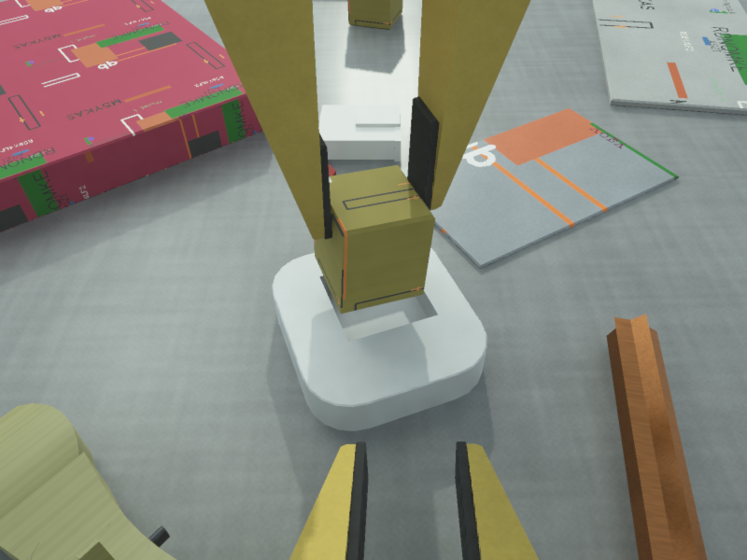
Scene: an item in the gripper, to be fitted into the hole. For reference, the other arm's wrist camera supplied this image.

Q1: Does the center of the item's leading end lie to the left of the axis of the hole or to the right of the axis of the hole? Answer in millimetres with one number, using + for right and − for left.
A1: -2.2
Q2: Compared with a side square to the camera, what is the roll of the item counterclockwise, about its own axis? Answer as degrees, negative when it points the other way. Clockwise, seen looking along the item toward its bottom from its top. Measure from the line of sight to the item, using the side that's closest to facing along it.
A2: 22.8
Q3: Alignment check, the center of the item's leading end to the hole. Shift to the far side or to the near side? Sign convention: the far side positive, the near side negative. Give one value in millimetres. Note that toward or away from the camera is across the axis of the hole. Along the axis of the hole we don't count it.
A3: -0.8
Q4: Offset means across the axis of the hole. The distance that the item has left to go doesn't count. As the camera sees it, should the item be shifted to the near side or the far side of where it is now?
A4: the near side
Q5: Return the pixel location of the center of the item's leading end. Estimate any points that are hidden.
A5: (367, 276)
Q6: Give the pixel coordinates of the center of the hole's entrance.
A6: (377, 295)
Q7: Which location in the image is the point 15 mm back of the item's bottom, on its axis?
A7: (370, 228)
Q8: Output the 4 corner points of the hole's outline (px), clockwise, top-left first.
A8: (319, 276), (402, 254), (438, 314), (348, 341)
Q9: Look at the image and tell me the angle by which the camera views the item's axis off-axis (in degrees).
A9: 46.2
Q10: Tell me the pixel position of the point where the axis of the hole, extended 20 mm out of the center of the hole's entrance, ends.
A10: (376, 233)
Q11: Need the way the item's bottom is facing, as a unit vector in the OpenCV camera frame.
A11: [-0.05, 0.72, 0.70]
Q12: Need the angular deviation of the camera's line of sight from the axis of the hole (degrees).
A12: 43.0
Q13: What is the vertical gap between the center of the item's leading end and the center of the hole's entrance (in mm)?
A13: 5.6
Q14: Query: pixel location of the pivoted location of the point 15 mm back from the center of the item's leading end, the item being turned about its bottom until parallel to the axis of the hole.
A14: (365, 229)
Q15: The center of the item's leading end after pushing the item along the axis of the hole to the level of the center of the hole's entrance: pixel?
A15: (367, 292)
